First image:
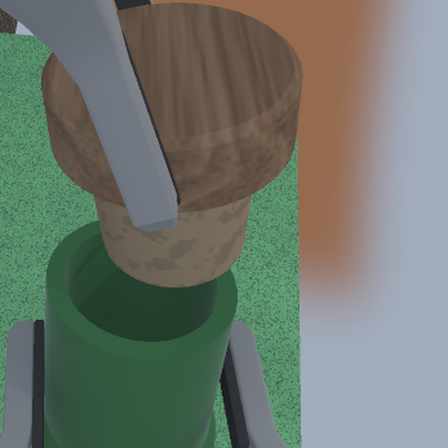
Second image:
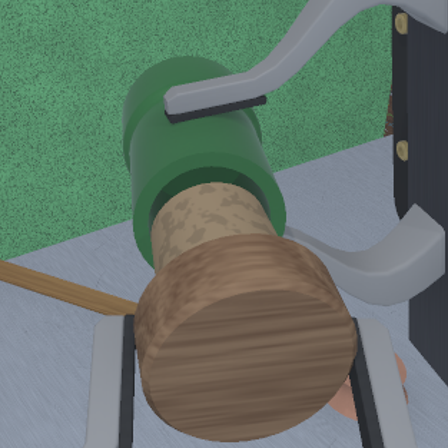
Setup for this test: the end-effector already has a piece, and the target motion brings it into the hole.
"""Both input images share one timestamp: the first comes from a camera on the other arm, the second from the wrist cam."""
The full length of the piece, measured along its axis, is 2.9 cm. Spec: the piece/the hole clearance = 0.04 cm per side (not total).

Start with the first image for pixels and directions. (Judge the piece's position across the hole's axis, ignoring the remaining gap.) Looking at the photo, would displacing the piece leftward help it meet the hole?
Yes
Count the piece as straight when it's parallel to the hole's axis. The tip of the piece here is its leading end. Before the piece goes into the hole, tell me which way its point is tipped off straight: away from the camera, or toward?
Away
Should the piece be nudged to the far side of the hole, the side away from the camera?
No
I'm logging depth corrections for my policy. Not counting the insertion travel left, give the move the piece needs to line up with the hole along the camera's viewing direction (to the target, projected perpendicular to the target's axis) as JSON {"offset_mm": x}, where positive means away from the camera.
{"offset_mm": -1.7}
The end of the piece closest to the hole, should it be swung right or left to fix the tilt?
It should be swung left.
